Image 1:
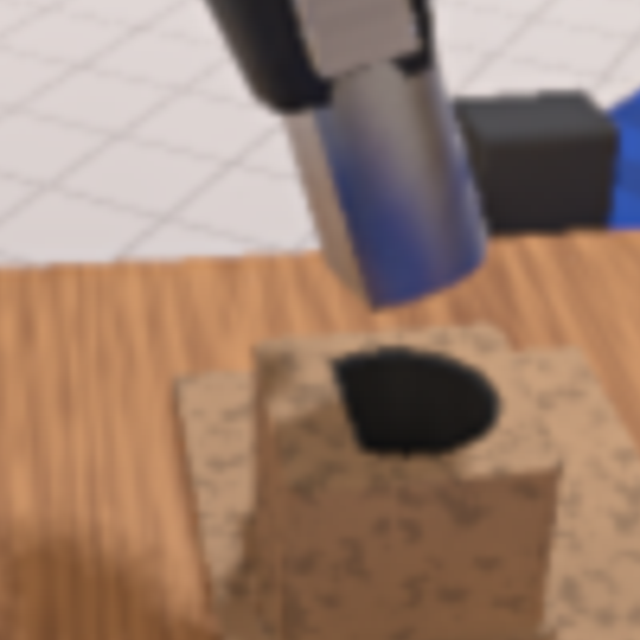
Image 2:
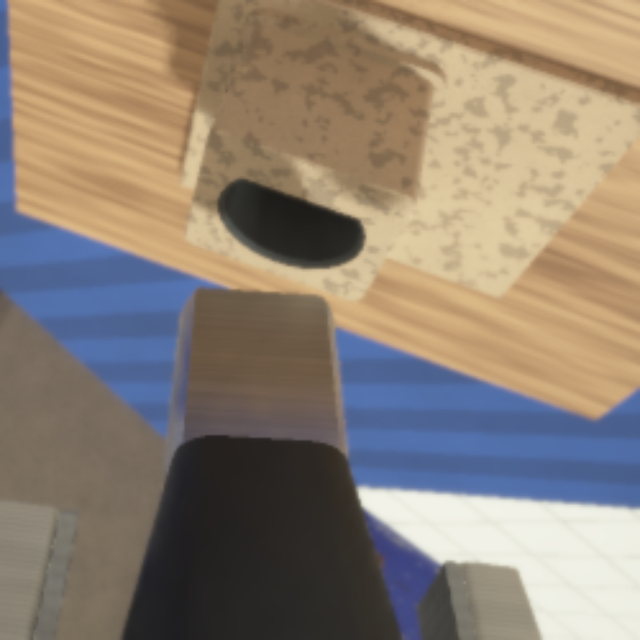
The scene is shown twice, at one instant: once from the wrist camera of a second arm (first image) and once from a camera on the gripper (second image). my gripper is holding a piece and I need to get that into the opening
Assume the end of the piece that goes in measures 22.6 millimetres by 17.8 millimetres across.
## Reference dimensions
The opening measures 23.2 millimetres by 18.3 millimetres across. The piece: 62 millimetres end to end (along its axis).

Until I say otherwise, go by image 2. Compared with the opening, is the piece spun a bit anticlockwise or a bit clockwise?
anticlockwise
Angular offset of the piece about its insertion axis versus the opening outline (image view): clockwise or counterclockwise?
counterclockwise
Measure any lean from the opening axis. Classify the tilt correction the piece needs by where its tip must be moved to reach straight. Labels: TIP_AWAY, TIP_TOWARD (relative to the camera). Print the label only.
TIP_TOWARD
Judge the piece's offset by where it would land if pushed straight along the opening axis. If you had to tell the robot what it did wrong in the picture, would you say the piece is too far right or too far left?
I'd say it's too far left.
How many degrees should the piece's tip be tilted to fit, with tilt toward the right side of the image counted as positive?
13°
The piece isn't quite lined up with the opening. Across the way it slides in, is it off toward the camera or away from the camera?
toward
